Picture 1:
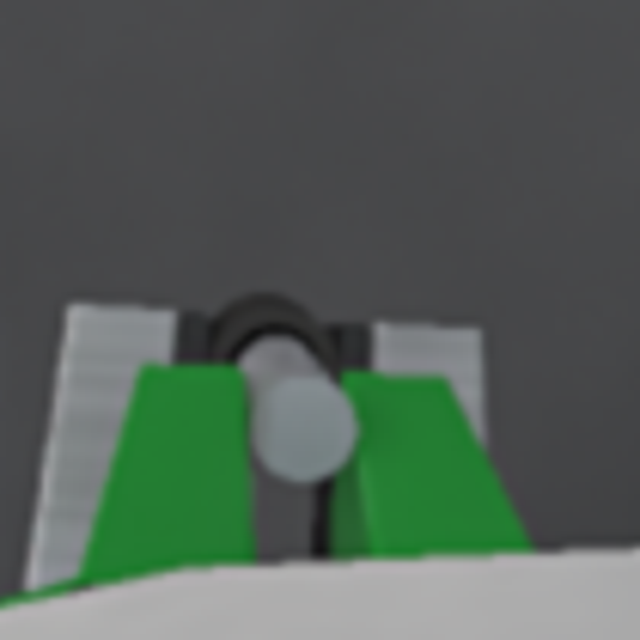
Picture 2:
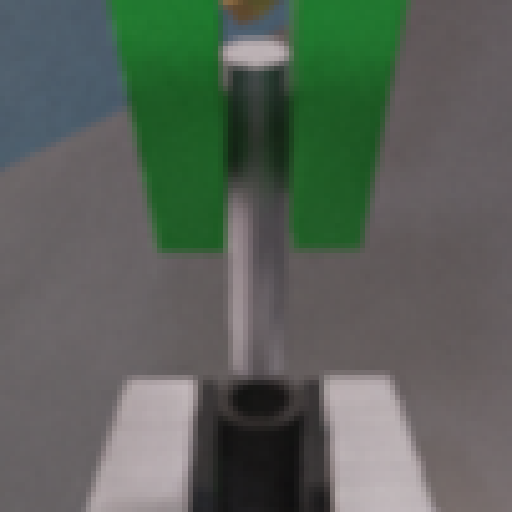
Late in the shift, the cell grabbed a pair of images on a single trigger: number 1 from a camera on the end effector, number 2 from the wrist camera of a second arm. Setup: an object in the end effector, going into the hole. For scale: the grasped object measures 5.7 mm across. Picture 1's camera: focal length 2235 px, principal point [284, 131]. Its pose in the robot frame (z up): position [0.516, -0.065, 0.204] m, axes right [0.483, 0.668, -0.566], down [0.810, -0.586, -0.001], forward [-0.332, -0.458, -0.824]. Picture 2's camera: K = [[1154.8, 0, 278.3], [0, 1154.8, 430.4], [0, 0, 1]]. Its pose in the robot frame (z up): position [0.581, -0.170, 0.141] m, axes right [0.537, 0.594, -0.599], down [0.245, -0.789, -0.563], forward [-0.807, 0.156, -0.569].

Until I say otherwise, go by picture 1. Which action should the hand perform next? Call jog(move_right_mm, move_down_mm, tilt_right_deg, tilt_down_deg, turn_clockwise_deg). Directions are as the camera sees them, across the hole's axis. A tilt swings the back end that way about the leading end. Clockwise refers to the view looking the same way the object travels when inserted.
jog(0.0, 0.0, 0, 0, 0)
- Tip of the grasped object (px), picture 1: [277, 378]
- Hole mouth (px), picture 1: [274, 372]
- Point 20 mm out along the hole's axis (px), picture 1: [287, 397]
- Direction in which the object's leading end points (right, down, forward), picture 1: [-0.05, 0.03, 1.00]
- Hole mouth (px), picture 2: [260, 399]
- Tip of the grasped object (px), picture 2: [259, 363]
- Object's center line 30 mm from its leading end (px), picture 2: [256, 95]
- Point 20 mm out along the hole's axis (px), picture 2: [257, 239]
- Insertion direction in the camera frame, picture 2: [0.00, 0.77, 0.64]
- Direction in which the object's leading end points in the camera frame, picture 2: [0.00, 0.77, 0.64]
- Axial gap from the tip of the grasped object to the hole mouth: 4.9 mm
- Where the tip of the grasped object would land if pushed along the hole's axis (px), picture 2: [260, 399]
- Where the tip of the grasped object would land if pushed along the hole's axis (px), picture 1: [274, 372]
